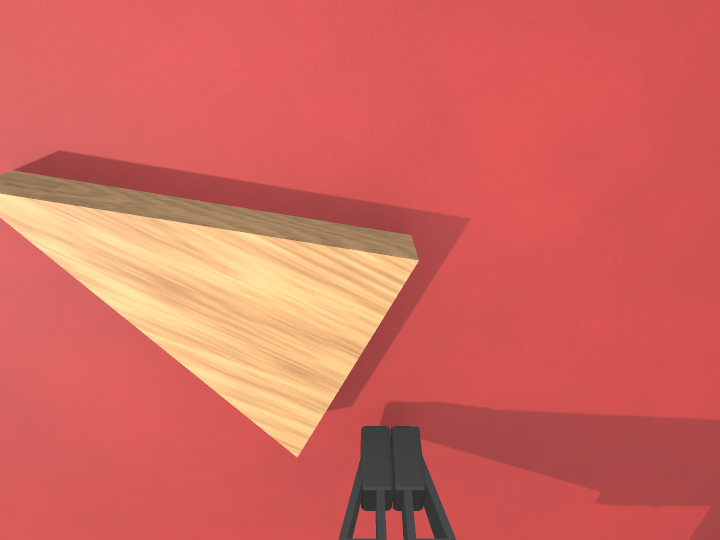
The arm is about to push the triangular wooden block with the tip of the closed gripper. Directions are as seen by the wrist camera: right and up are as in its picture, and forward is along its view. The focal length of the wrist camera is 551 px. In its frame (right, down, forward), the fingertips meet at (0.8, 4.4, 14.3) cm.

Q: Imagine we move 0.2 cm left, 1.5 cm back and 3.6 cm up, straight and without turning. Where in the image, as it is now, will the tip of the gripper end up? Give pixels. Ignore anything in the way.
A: (385, 300)

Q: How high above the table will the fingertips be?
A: 0.7 cm

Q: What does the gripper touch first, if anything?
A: The triangular wooden block

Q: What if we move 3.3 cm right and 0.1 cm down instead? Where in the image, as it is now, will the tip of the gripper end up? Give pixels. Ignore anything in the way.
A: (516, 440)

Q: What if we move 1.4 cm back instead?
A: (392, 454)
